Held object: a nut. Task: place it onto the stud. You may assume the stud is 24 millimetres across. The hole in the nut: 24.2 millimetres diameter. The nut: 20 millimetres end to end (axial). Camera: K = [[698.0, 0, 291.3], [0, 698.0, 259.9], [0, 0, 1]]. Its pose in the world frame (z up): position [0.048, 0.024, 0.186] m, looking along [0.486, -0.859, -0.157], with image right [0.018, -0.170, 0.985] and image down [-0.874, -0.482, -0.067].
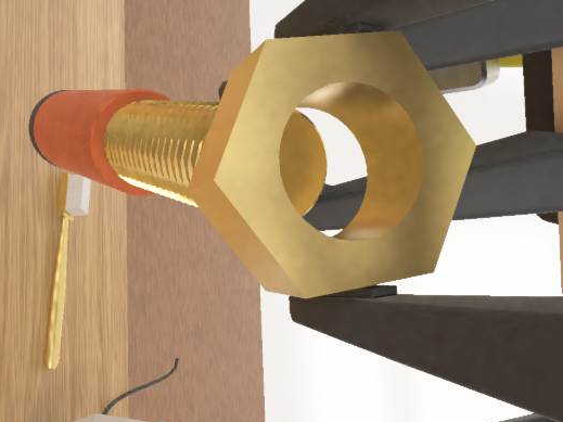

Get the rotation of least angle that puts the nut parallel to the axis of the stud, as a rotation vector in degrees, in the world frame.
[12, 1, 10]

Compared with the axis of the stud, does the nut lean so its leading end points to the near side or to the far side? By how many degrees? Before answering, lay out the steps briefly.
Leading end at (306, 175)
20 mm back along its center line: (353, 161)
If it were straight, that would be at (373, 187)
The difference has a component of 21.9 px to the near side
At about 5.21 px/mm, that's 21.9 / 5.21 = 4.2 mm
Its back end leans asin(4.2 / 20) = 12° that way, so its leading end points to the far side
Answer: far side, 12°

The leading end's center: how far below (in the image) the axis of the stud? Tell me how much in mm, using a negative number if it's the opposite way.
0.3

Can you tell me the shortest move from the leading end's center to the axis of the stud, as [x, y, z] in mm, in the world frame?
[-0.1, 1.4, -1.3]

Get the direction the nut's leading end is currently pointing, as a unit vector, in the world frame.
[0.46, -0.75, -0.48]

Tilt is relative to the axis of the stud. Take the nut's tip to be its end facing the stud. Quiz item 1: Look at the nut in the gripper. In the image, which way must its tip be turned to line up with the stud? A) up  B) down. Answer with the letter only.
A

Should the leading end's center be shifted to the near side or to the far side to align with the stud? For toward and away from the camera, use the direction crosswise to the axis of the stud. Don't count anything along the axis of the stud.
near side

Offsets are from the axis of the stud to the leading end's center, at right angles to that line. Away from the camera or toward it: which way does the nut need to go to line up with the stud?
toward

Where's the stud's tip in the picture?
(277, 167)

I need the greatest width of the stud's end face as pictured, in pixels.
116 px

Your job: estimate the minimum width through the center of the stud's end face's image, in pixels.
100 px

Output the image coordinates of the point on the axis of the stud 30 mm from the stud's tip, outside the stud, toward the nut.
(374, 185)

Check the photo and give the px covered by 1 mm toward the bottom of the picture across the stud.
5.4

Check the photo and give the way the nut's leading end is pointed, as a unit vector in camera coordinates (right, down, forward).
[-0.34, -0.01, 0.94]

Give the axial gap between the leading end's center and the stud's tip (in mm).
7.4 mm

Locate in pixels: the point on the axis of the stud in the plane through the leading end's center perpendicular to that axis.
(298, 171)

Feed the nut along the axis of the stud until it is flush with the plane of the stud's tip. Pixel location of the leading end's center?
(286, 171)
